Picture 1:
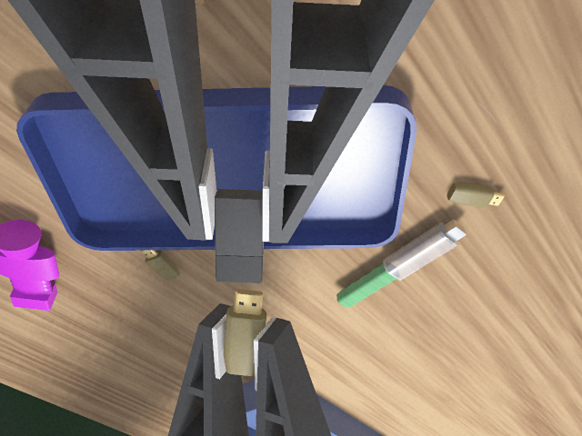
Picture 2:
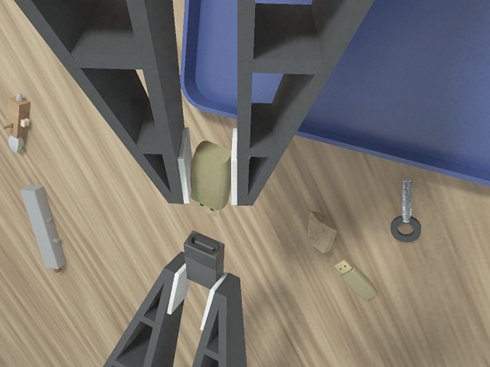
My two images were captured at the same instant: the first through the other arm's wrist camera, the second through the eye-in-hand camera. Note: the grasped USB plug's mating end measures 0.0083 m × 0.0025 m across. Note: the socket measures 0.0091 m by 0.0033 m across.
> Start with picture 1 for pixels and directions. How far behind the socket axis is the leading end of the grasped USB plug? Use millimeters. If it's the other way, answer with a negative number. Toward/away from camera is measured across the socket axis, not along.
6.7
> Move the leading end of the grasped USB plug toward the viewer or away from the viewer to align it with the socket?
Toward
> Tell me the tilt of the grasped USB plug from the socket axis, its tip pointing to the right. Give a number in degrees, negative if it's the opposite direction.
4
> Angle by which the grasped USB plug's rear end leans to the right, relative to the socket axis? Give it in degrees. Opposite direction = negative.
-4
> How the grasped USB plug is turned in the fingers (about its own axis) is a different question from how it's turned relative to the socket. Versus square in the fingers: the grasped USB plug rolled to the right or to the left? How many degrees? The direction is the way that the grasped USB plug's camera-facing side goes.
Right, 23°
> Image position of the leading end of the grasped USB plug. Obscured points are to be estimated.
(249, 291)
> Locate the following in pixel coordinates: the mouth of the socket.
(239, 277)
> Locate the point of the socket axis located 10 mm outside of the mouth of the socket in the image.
(239, 308)
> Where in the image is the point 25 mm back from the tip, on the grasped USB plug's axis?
(241, 361)
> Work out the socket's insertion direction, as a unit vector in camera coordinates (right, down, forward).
[0.05, -0.92, -0.39]
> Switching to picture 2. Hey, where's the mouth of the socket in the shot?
(204, 243)
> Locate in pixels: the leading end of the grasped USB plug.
(208, 210)
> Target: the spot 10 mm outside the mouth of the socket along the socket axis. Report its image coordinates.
(203, 226)
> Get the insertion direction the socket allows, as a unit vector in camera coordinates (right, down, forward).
[-0.06, 0.65, 0.76]
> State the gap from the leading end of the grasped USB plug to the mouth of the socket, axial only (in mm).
8.7 mm
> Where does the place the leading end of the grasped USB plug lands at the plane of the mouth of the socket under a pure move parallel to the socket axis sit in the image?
(208, 225)
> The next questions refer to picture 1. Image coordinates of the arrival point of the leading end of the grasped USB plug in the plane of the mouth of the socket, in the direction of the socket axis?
(249, 265)
